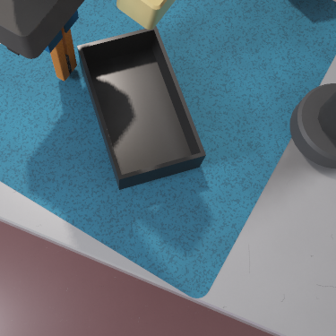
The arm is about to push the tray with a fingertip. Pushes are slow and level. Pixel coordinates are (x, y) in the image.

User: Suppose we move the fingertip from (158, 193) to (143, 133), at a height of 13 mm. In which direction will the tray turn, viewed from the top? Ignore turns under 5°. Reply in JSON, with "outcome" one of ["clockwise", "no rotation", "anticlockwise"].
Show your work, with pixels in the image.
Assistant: In the image, it goes mostly up.
The center of mass is at (137, 109).
The push's line passes through the center of mass.
Pushing up, through the center of mass, slides it with almost no turn.
Answer: {"outcome": "no rotation"}
